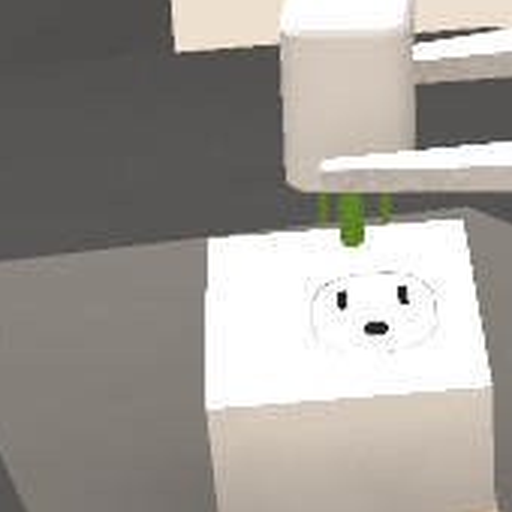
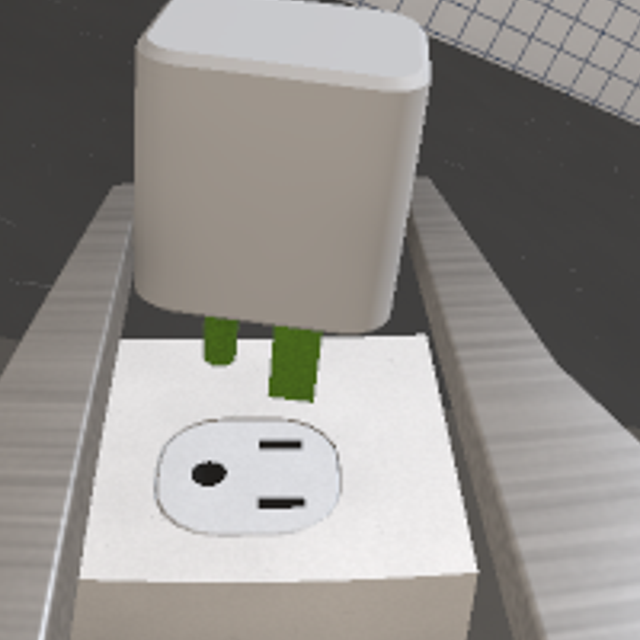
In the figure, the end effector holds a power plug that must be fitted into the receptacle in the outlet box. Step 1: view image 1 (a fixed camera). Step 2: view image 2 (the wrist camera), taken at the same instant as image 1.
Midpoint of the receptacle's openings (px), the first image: (374, 311)
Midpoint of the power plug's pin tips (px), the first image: (354, 229)
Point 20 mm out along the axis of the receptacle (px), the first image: (369, 232)
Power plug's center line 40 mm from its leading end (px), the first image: (349, 48)
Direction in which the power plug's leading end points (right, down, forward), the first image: [0.01, 0.89, 0.45]
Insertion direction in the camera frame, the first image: [0.04, 0.84, 0.54]
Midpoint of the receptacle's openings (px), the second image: (247, 473)
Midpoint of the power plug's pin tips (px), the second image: (259, 364)
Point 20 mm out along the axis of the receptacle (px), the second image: (240, 372)
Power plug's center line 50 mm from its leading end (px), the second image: (289, 32)
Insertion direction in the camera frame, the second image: [-0.01, 0.90, 0.43]
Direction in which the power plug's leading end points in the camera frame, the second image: [-0.12, 0.88, 0.46]
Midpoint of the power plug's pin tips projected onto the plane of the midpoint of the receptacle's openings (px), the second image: (264, 459)
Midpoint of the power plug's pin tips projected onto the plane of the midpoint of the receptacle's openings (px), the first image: (359, 305)

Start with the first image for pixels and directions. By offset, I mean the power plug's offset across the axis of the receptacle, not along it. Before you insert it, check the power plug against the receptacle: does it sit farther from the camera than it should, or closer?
Farther

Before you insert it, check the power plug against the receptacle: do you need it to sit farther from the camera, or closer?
Closer

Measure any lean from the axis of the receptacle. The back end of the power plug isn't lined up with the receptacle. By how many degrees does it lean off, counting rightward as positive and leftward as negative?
+2°

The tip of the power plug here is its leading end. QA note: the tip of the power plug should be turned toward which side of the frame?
Right

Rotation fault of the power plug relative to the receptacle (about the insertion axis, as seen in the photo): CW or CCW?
CW

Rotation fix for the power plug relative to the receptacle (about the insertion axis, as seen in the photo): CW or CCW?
CCW

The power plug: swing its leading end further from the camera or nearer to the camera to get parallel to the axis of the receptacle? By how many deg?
Further, 6°

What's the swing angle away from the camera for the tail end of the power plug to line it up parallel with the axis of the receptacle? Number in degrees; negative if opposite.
-6
